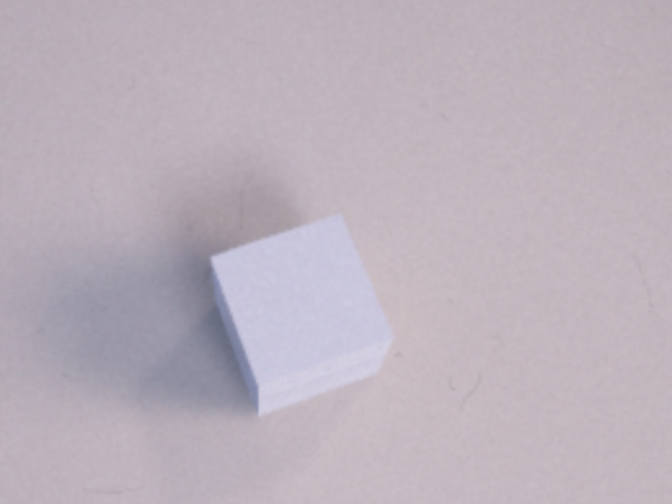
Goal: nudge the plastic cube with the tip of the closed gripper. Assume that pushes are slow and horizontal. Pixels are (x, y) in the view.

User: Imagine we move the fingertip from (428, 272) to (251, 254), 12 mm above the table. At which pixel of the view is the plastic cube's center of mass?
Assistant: (297, 318)

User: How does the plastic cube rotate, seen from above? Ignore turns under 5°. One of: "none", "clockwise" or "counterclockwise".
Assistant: counterclockwise
